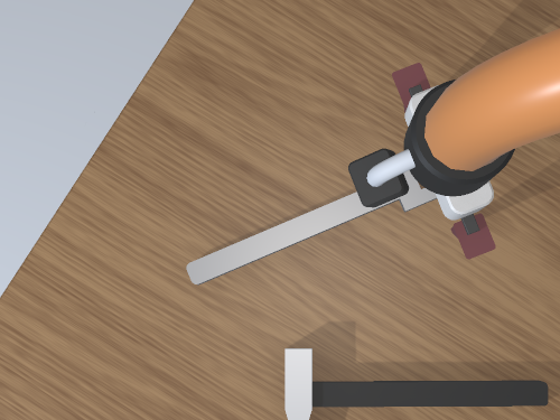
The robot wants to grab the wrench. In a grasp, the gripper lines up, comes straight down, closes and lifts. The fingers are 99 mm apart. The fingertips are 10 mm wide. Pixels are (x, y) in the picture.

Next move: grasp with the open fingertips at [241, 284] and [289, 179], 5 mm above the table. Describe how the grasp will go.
It swings in the fingers, since they grip too far from its center of mass.
